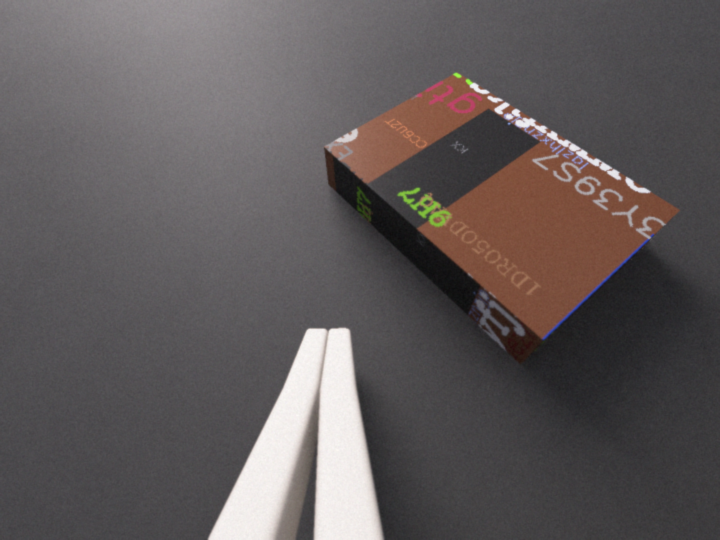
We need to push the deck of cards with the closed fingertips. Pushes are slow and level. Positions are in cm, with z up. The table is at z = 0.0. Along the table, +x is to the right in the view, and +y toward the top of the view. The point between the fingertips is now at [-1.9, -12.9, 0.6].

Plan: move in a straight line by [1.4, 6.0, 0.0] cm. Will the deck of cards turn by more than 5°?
Yes.

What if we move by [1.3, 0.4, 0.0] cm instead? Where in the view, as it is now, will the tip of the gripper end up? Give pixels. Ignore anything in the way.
[378, 334]
